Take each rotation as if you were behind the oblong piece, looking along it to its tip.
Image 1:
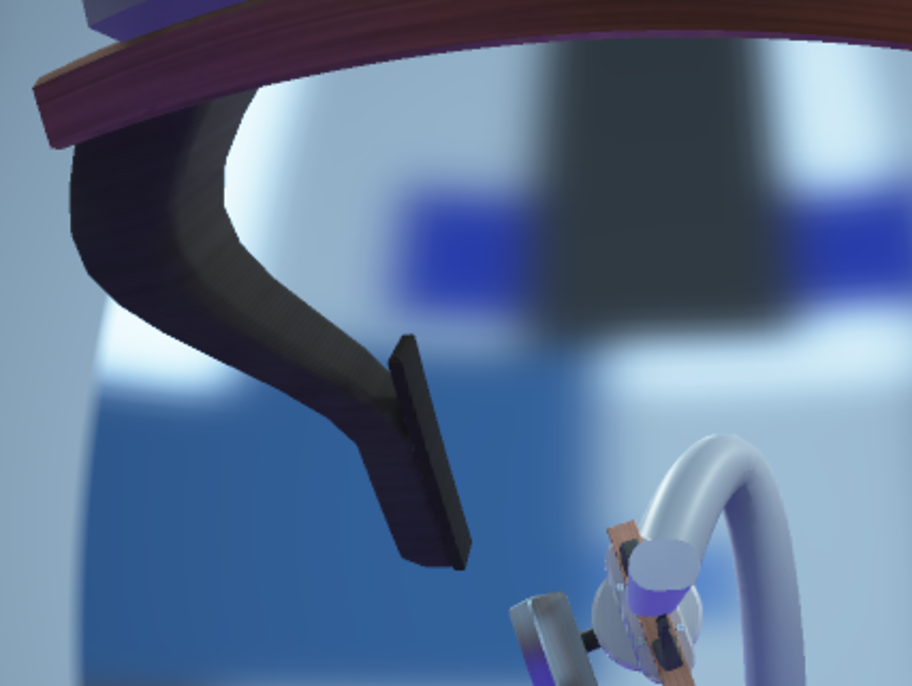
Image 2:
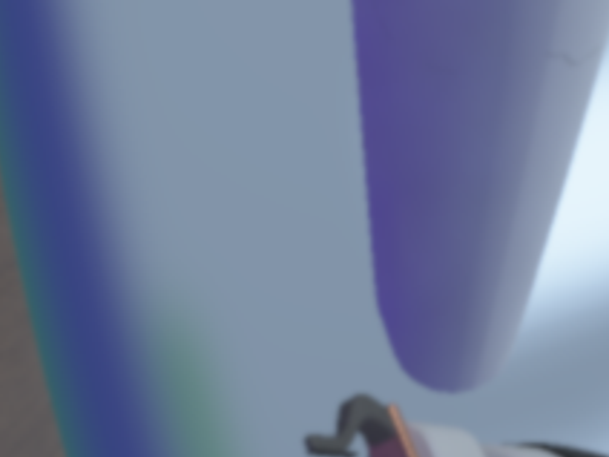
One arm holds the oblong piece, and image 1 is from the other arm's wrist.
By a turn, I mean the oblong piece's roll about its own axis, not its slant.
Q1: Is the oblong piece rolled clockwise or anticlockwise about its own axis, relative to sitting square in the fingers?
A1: anticlockwise
